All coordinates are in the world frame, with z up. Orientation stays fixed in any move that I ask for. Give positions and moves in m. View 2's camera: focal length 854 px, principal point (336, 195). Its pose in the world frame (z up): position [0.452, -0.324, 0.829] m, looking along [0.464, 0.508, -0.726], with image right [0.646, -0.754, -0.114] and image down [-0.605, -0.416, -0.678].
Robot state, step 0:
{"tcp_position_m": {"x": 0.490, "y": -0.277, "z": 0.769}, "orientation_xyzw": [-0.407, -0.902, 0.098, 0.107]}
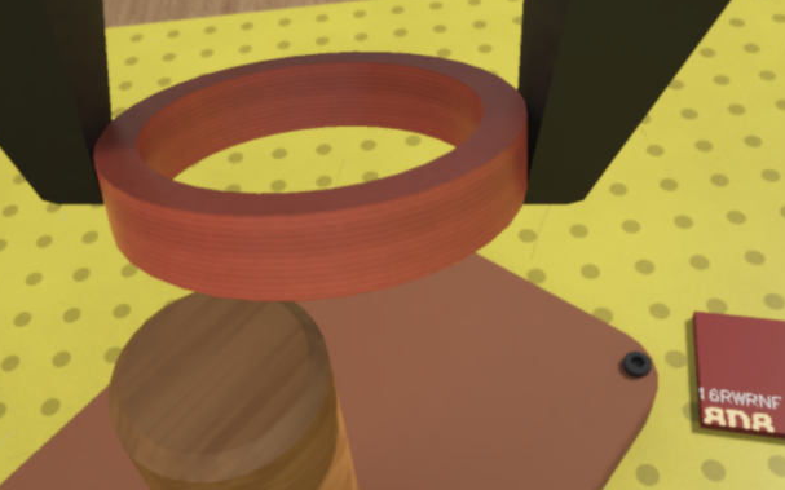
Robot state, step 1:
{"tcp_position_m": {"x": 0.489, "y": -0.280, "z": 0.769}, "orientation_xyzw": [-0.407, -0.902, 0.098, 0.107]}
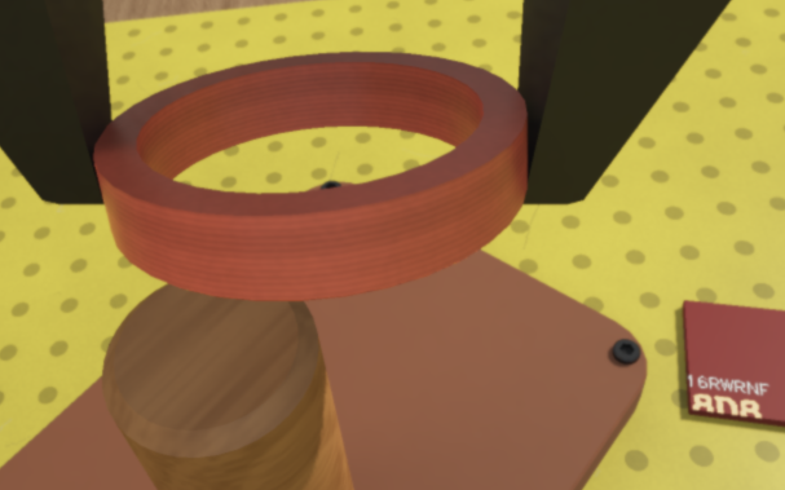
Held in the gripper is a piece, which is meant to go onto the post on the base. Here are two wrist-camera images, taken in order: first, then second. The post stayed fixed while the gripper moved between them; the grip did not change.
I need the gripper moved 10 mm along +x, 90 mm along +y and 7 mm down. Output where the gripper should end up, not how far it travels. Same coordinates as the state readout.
{"x": 0.499, "y": -0.190, "z": 0.762}
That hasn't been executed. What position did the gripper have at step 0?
{"x": 0.490, "y": -0.277, "z": 0.769}
